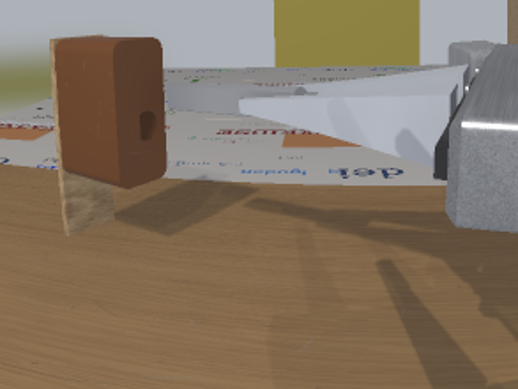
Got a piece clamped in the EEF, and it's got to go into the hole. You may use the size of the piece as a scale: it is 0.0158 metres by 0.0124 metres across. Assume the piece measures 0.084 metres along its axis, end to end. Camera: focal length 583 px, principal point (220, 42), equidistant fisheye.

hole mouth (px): (146, 125)
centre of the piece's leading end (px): (172, 95)
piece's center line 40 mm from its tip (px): (227, 99)
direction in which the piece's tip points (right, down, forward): [-0.76, 0.01, 0.64]
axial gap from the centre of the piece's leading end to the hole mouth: 6.5 mm
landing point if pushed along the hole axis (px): (163, 94)

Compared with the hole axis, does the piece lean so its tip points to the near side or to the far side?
far side

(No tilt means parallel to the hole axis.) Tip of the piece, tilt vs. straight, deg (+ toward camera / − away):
-3°

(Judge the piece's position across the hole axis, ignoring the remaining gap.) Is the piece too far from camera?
Yes

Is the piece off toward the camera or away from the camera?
away from the camera

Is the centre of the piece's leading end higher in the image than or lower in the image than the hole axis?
higher
